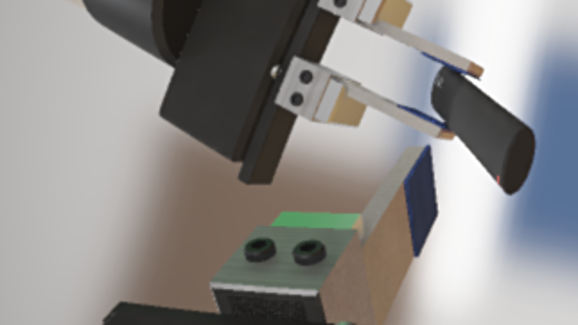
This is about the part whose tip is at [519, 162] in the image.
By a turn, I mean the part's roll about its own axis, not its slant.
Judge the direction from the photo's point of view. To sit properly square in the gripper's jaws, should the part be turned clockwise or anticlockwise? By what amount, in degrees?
clockwise, 11 degrees
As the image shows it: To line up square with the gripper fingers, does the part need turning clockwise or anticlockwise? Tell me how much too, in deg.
clockwise, 11 degrees
